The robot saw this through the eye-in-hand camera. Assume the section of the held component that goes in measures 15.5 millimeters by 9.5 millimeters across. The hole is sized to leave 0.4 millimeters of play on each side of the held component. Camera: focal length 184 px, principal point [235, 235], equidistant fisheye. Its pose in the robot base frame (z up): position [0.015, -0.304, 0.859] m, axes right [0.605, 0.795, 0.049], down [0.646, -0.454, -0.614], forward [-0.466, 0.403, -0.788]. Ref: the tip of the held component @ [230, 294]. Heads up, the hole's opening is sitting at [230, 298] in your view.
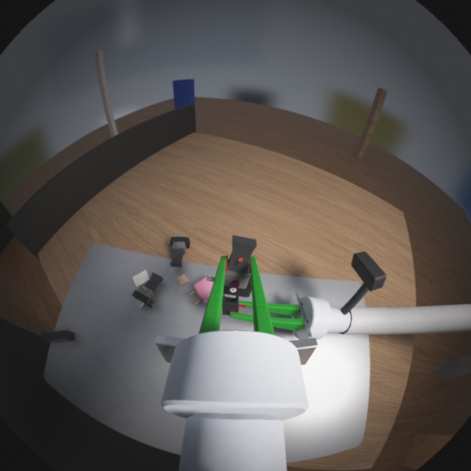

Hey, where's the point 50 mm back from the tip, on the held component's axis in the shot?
[240, 257]
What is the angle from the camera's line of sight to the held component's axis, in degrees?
45°
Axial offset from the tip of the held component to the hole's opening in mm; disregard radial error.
28 mm
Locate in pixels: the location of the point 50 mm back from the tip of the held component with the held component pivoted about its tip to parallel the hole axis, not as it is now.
[229, 255]
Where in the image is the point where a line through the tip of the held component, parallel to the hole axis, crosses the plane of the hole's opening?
[230, 310]
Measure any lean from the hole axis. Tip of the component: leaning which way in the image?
Left
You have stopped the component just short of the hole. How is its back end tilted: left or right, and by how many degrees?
Right, 11°
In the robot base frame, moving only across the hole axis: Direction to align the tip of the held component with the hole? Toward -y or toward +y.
+y
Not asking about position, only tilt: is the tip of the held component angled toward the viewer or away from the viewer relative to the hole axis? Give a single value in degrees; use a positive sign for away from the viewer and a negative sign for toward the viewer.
2
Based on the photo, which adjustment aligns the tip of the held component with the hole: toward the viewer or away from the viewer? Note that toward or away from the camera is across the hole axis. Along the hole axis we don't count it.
away
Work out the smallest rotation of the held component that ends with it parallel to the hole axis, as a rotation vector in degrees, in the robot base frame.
[7, -7, 5]
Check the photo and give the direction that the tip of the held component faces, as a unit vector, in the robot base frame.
[0.23, -0.37, -0.90]
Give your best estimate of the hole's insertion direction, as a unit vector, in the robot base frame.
[0.37, -0.24, -0.90]
